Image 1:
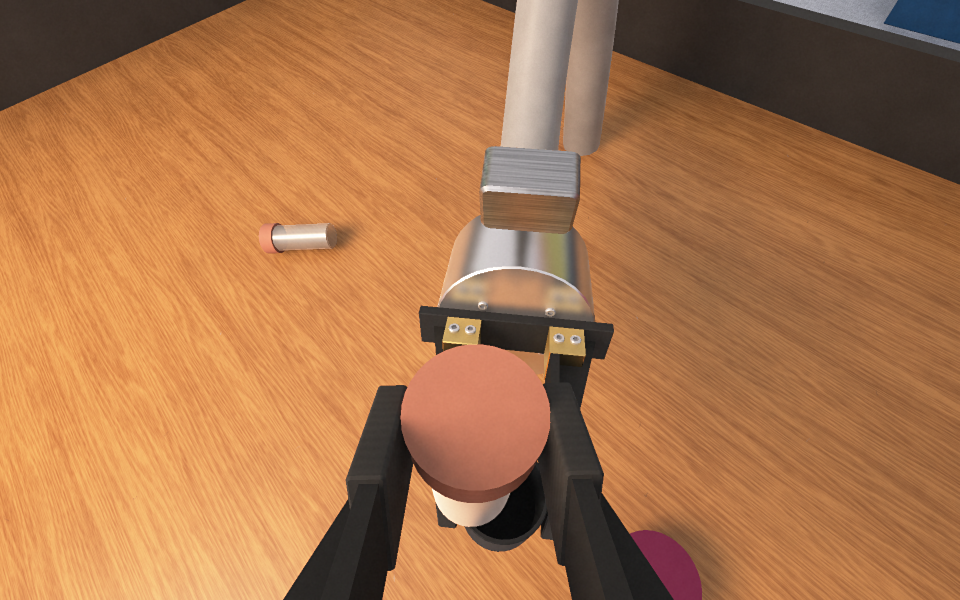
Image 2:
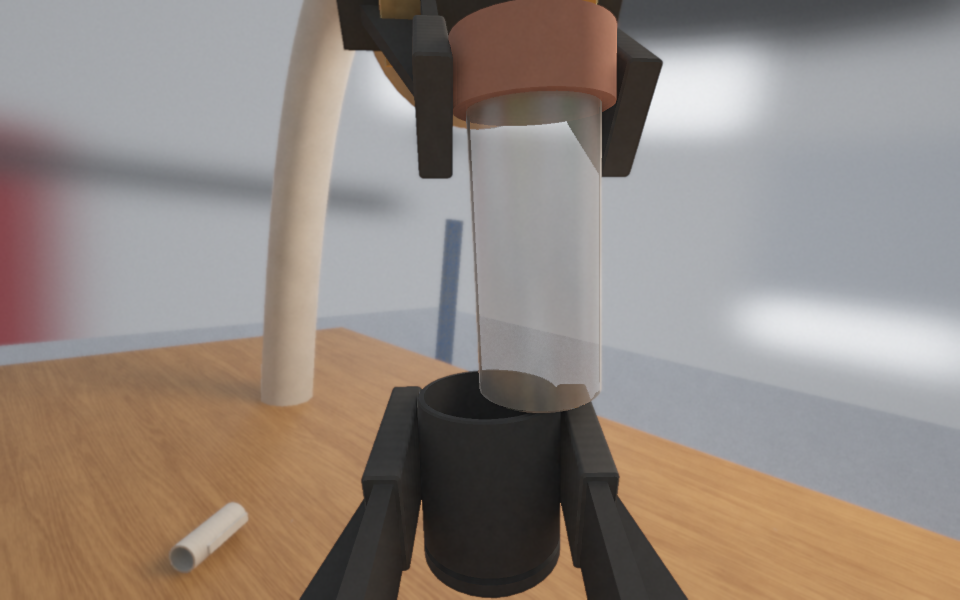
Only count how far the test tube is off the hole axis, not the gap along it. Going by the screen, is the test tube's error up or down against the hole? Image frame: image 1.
The error is up on the screen.
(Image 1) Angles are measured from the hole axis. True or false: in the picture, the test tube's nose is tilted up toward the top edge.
False
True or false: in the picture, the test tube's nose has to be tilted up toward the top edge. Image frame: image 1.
True
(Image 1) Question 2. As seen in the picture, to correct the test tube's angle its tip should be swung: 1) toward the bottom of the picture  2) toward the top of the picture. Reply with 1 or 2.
2
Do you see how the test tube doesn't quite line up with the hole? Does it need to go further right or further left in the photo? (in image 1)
It needs to go further right.
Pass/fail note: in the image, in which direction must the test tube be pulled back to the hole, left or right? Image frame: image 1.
Right
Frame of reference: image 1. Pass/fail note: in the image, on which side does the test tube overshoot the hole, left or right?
Left
